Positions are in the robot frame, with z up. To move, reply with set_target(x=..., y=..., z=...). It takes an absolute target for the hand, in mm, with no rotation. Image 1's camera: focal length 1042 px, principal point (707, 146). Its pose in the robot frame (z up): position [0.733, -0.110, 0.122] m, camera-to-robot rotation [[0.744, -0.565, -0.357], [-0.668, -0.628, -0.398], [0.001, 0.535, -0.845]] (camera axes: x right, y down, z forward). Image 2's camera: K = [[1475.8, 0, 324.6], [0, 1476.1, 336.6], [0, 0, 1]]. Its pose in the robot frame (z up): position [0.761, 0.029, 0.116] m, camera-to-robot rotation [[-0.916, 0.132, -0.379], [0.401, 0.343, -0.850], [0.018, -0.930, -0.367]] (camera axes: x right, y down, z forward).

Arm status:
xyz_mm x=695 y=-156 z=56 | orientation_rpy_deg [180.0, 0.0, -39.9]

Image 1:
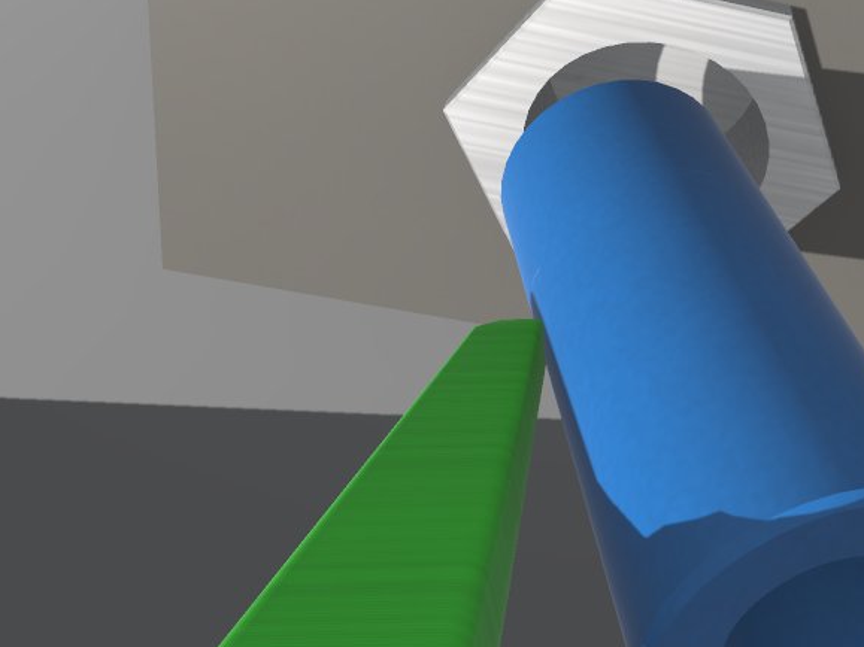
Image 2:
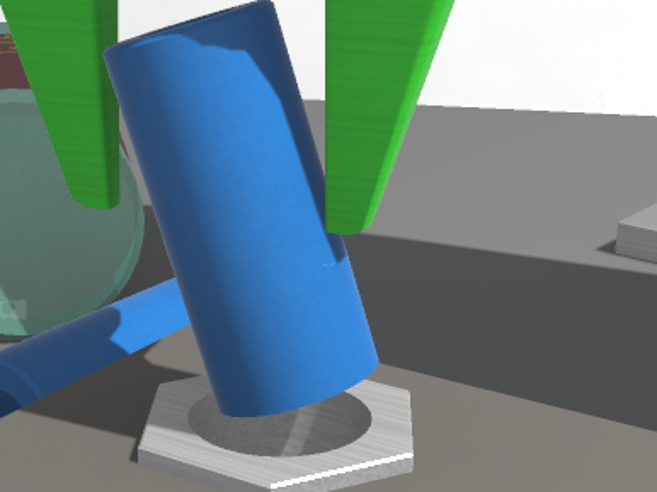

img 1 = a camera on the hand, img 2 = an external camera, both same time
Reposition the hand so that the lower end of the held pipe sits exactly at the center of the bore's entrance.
set_target(x=697, y=-158, z=50)
